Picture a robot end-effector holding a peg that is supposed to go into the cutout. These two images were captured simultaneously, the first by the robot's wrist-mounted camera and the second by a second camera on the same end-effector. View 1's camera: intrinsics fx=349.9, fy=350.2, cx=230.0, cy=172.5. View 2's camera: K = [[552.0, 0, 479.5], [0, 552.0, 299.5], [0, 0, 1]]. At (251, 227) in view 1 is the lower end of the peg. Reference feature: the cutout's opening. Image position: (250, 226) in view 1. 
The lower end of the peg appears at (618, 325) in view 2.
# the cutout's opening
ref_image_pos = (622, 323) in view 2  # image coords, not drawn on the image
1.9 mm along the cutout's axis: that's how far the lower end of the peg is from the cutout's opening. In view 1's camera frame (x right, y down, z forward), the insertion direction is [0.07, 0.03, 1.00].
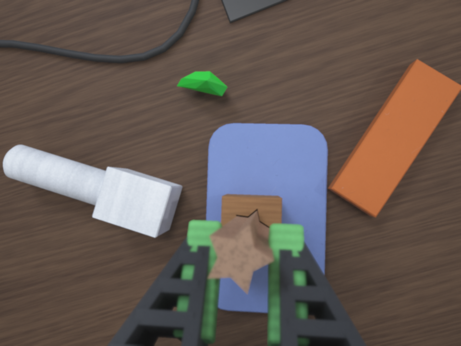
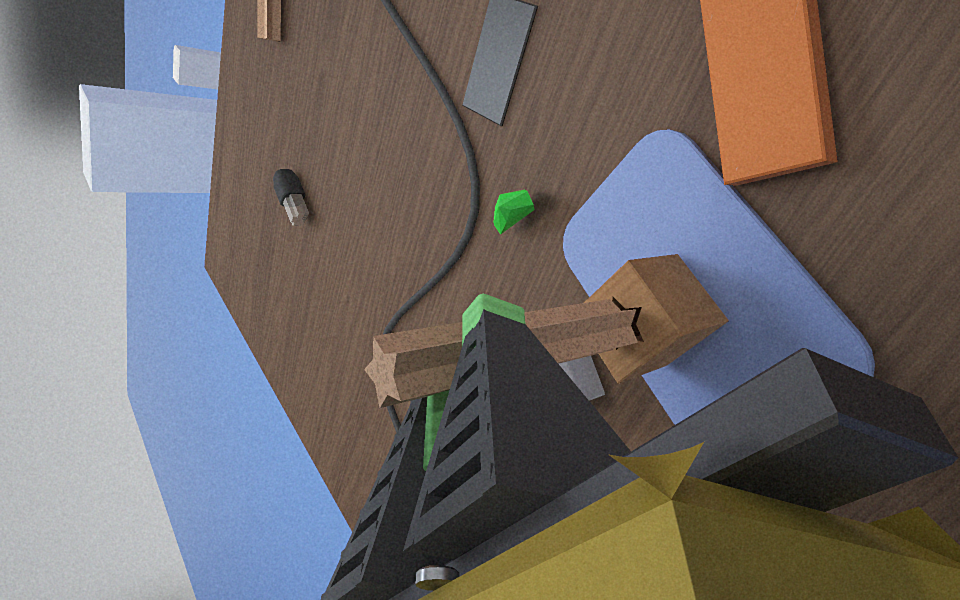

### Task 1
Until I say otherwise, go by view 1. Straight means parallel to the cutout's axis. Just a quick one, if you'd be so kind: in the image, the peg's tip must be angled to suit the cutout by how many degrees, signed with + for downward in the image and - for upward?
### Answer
-2°
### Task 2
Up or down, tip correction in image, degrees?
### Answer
Up 2°
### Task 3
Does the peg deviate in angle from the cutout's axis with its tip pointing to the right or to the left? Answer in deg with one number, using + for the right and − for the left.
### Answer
+1
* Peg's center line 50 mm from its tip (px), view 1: (243, 245)
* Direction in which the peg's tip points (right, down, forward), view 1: [0.10, 0.07, 0.99]
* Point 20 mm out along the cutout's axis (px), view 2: (572, 336)
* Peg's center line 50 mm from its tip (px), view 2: (460, 357)
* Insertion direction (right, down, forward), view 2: [0.75, -0.12, 0.66]
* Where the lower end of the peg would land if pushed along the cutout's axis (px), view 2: (622, 323)
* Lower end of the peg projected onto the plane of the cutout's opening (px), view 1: (251, 226)
